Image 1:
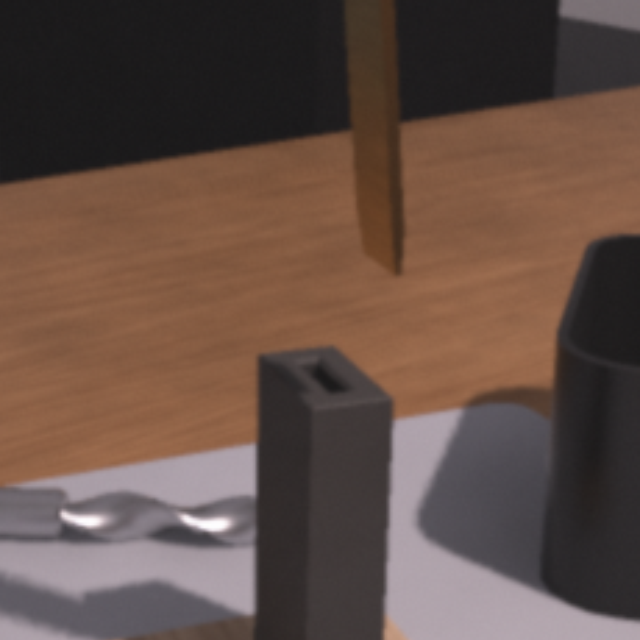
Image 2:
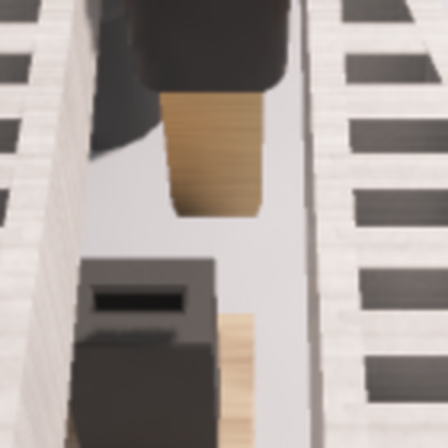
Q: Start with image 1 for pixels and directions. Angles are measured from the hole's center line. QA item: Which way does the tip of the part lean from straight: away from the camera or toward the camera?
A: The tip leans 2° away from the camera.
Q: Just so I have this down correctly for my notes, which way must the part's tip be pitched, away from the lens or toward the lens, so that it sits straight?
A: Toward
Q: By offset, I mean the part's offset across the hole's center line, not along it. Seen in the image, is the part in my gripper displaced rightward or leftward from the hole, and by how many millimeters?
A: Rightward, 9 mm
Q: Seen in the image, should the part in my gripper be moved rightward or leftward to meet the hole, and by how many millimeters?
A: Leftward, 9 mm
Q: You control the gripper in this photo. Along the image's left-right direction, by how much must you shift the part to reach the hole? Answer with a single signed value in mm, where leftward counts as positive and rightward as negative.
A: +9 mm
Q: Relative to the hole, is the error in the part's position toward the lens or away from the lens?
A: Toward the lens
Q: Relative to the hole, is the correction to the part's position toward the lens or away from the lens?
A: Away from the lens
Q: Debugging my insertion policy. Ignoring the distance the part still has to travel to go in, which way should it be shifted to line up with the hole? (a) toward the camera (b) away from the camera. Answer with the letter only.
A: b
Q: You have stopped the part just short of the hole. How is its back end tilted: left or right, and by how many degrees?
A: Left, 5°
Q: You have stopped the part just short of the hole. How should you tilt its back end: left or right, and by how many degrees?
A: Right, 5°
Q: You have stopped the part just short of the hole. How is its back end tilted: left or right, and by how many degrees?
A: Left, 5°
